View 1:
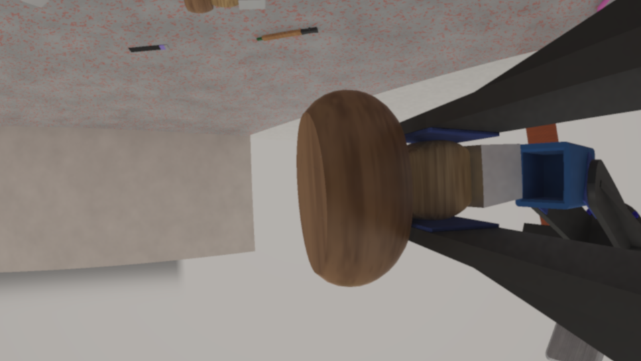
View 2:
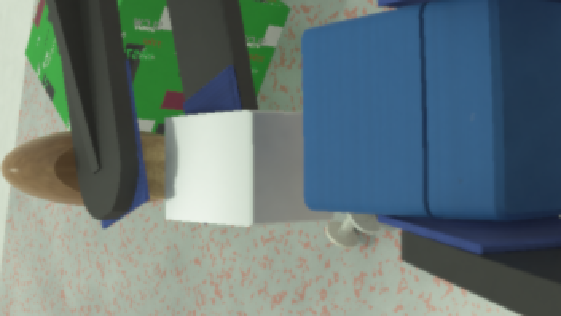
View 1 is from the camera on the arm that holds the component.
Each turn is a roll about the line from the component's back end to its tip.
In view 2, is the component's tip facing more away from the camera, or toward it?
toward
